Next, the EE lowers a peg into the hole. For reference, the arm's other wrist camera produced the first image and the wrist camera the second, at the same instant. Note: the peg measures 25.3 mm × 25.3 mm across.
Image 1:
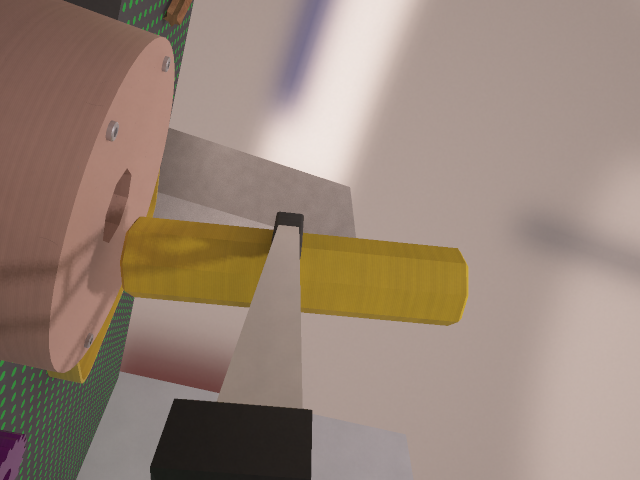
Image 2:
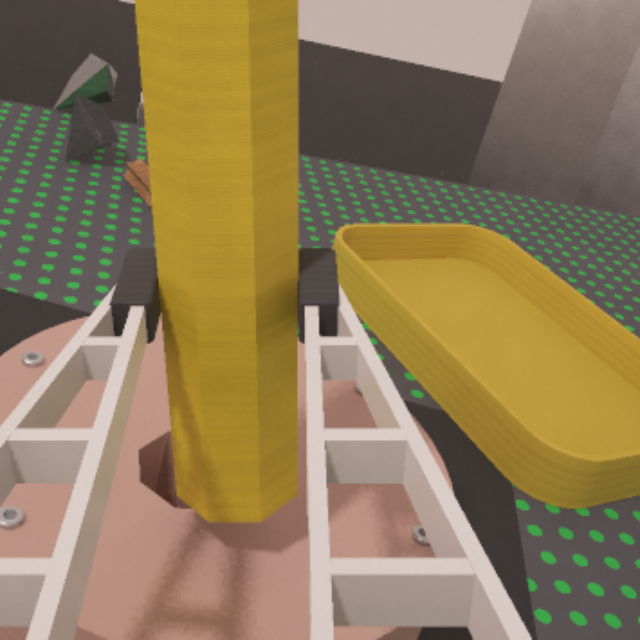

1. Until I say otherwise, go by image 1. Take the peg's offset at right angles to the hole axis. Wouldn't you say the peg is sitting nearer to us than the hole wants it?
Yes
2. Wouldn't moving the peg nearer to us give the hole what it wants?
No
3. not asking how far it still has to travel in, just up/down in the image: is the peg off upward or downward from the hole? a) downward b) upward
a
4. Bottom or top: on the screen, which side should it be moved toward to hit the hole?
top
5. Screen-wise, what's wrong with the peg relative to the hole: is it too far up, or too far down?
It's too far down on the screen.
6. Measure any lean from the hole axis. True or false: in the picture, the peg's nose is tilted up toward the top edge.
False
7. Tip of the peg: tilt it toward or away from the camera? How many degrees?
Toward, 10°
